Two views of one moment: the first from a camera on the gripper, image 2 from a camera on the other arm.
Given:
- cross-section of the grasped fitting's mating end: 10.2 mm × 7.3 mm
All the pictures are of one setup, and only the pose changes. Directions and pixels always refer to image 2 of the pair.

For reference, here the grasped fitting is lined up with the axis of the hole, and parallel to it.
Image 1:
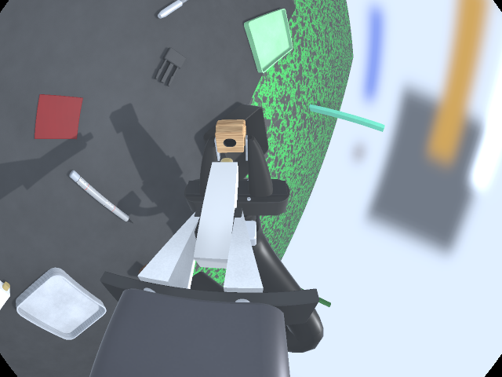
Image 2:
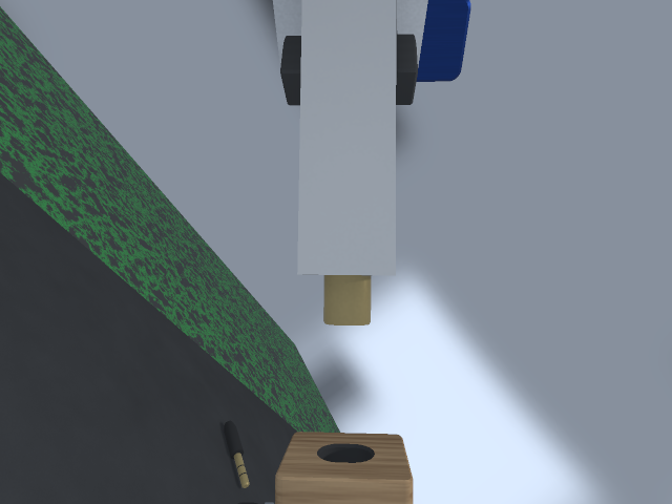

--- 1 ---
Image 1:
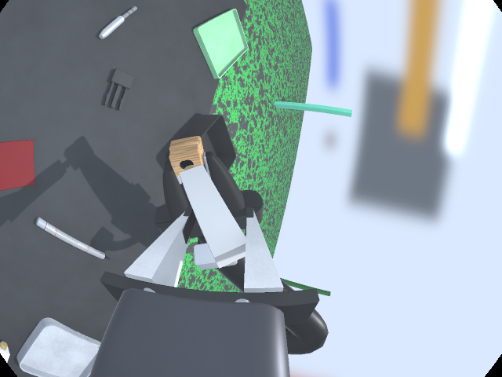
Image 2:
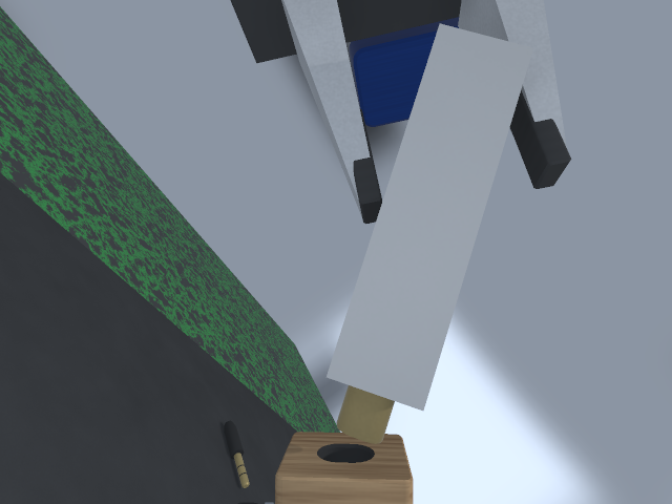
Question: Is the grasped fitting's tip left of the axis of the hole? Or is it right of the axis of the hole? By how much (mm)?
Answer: Right, 2.7 mm

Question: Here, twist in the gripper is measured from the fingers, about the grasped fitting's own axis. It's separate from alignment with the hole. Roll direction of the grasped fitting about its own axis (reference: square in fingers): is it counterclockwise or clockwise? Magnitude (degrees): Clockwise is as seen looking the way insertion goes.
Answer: Counterclockwise, 1 degree

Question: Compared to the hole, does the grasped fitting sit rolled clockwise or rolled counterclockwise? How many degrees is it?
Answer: Clockwise, 2 degrees

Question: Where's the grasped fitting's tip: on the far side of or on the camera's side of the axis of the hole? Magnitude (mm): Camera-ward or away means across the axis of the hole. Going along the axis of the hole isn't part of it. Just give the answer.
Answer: Camera's side, 1.6 mm

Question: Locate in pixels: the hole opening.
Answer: [345, 452]

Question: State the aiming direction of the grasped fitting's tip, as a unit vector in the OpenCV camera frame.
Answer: [-0.31, 0.95, -0.06]

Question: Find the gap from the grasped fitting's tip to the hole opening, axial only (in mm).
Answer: 4.7 mm
